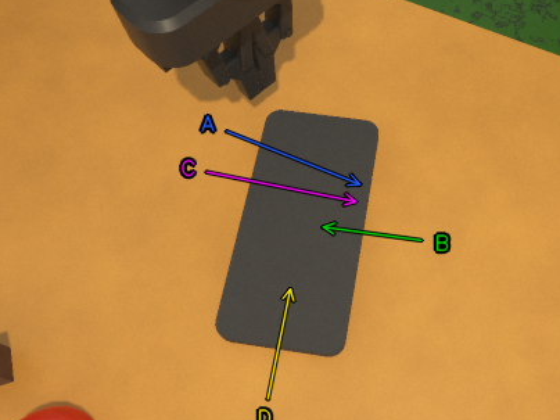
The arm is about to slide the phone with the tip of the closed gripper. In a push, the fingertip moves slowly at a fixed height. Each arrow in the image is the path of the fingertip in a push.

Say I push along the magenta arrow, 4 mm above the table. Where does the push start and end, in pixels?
From (206, 172) to (355, 201)

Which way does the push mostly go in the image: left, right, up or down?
right

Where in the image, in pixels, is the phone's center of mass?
(303, 224)

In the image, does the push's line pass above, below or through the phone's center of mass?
Above it

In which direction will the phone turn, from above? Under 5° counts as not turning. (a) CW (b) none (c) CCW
a
